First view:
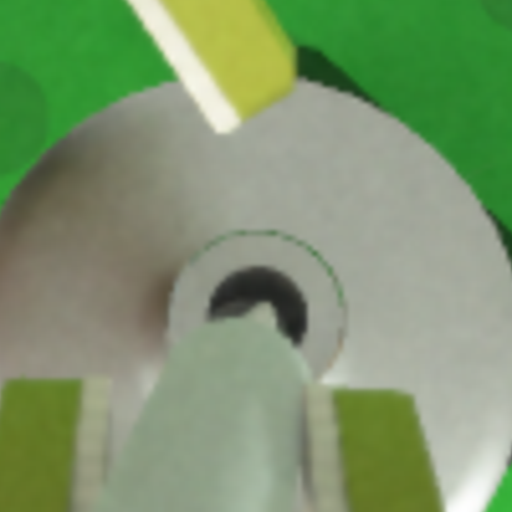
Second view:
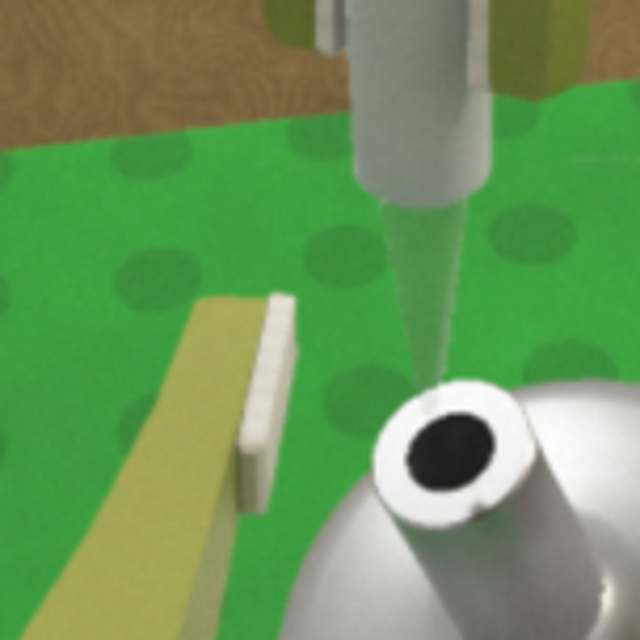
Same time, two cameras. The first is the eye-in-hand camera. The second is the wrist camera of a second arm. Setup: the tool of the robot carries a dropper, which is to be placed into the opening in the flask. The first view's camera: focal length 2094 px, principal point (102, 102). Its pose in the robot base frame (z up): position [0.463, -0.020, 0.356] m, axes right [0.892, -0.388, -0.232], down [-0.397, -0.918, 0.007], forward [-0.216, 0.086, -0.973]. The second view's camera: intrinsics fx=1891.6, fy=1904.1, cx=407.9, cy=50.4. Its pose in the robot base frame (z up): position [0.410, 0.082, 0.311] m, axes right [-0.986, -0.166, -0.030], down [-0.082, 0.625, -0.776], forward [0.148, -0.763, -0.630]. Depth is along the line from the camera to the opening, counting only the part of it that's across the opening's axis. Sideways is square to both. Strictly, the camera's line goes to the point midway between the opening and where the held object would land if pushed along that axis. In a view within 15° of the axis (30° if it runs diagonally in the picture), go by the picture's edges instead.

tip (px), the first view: (264, 311)
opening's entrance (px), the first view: (258, 316)
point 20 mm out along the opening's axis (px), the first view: (271, 288)
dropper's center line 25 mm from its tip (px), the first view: (237, 389)
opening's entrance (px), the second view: (450, 451)
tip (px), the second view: (429, 410)
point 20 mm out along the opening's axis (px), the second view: (377, 317)
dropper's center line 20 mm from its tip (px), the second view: (423, 224)
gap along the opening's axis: 0.0061 m
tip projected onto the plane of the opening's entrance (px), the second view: (450, 448)
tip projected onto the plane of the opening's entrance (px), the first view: (260, 319)
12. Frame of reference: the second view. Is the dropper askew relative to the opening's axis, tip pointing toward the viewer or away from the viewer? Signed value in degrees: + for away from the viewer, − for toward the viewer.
-5.6
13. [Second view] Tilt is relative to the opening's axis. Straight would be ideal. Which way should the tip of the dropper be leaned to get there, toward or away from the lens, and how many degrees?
Away from the lens, 5.6°
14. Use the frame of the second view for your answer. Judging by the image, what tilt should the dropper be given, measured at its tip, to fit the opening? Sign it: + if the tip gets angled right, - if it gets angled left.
20.3°
